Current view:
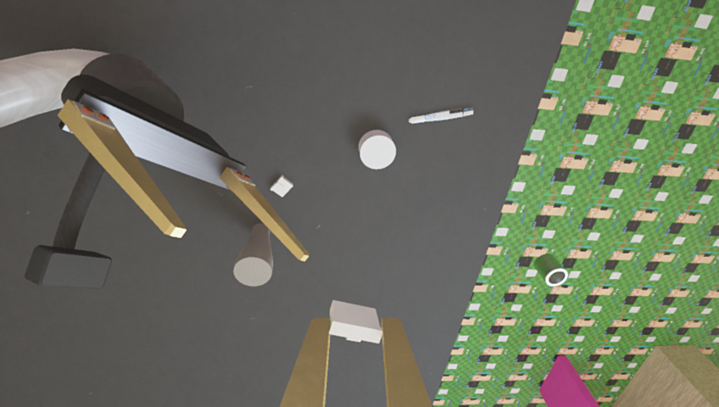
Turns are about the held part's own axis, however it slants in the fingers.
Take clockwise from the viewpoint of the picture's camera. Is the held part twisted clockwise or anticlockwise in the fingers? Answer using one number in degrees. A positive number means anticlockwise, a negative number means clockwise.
-17

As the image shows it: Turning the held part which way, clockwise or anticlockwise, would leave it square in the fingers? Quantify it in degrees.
Anticlockwise, 17°

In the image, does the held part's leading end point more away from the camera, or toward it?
Away

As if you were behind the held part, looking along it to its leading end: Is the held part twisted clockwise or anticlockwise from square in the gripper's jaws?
Clockwise
